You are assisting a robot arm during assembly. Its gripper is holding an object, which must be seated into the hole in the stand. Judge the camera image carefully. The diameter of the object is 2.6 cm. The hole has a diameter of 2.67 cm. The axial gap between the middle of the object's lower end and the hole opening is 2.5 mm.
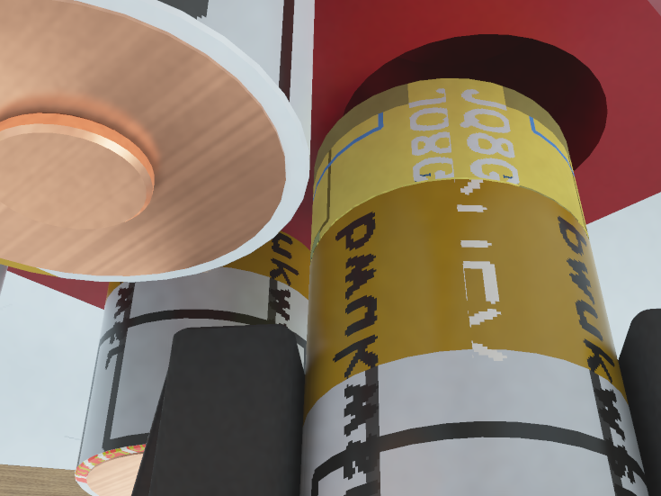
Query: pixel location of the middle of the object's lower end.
(440, 174)
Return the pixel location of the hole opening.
(471, 132)
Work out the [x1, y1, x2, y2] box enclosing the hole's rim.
[341, 34, 606, 208]
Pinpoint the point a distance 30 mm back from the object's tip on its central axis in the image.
(464, 444)
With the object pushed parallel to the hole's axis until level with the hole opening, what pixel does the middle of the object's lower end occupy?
(438, 156)
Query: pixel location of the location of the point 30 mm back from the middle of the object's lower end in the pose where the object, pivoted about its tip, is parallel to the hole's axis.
(463, 461)
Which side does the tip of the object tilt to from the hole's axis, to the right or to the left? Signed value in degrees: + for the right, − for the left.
-1
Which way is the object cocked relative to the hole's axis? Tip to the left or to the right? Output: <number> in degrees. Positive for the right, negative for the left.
-1
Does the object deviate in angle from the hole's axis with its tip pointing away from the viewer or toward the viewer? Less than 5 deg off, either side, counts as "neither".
away
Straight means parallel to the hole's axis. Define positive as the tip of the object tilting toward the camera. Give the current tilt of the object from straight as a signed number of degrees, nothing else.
-7
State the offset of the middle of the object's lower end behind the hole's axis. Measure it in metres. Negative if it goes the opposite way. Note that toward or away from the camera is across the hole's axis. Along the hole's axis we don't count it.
0.003
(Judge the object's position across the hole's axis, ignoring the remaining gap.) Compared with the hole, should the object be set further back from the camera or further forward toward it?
Further forward
